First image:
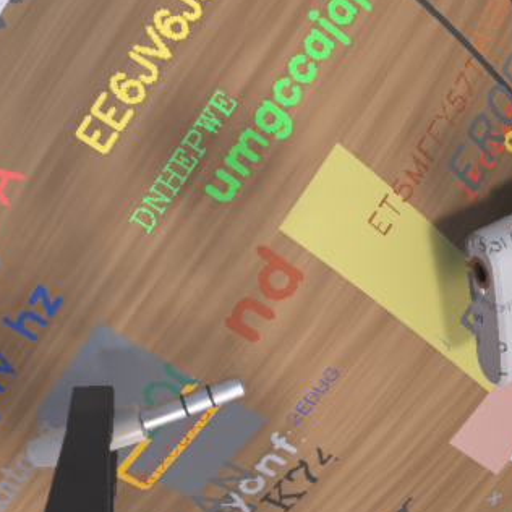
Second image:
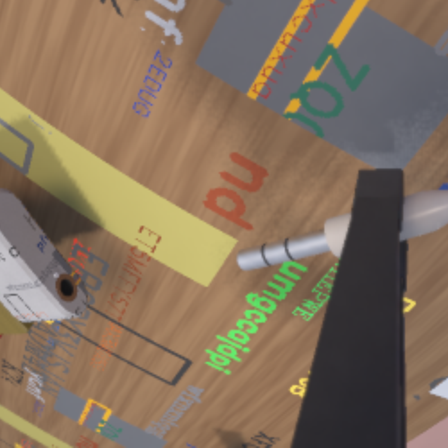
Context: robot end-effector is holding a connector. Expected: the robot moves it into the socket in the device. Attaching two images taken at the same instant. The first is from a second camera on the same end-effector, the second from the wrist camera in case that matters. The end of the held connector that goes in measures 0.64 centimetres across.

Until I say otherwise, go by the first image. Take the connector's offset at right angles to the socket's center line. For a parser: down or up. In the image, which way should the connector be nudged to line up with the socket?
up

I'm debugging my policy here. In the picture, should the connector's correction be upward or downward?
Upward

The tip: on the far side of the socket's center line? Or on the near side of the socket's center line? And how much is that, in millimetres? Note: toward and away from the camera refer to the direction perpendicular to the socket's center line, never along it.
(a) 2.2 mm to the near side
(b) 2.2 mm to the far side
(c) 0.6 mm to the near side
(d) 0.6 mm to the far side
a

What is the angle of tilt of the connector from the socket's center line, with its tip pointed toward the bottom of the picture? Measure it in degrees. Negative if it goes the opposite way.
0
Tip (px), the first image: [243, 383]
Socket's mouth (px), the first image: [480, 272]
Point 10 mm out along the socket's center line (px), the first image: [454, 285]
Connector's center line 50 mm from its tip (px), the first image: [75, 442]
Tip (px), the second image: [241, 260]
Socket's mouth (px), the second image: [66, 287]
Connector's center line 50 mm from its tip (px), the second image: [404, 218]
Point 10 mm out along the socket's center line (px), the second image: [84, 285]
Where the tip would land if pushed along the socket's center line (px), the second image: [63, 292]
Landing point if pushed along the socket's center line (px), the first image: [484, 275]
